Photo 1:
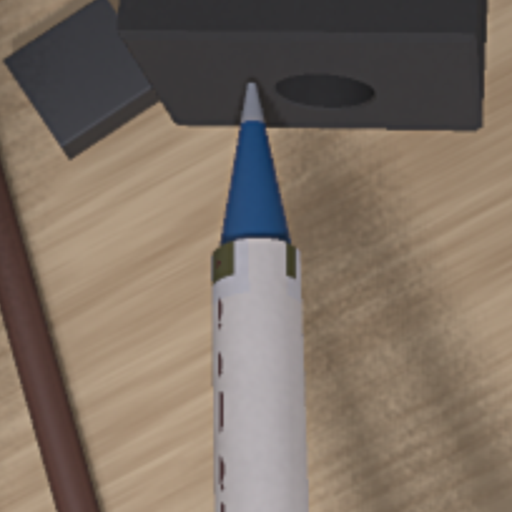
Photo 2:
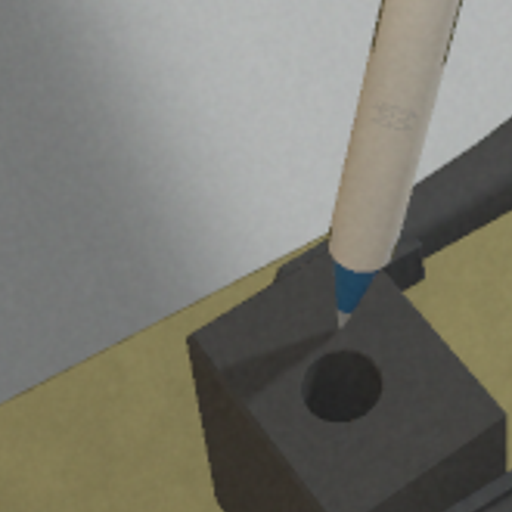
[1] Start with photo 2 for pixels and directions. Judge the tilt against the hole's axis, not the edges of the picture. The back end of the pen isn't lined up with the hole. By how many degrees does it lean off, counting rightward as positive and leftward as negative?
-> +10°

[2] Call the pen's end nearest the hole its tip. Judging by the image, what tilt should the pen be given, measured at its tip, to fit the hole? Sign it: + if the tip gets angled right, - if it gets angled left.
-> 10°

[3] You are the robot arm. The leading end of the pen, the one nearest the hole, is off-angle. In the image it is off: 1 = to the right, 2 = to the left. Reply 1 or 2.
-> 2

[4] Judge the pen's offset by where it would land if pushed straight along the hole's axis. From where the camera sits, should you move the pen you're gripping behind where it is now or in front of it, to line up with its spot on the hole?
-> In front

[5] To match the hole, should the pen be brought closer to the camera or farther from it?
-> Closer

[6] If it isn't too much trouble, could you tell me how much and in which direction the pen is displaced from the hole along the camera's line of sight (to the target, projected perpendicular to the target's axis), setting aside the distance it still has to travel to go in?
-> 7.3 mm away from the camera

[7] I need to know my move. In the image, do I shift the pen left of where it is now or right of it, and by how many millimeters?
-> Left of it, 0.6 mm

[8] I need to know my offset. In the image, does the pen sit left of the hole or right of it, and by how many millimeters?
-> Right of it, 0.6 mm

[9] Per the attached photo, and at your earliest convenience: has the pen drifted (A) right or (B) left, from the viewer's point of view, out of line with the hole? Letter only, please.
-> A

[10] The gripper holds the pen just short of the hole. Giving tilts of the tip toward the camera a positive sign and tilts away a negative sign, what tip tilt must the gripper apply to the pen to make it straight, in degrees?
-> +2°

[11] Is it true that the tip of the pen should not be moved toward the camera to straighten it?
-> No
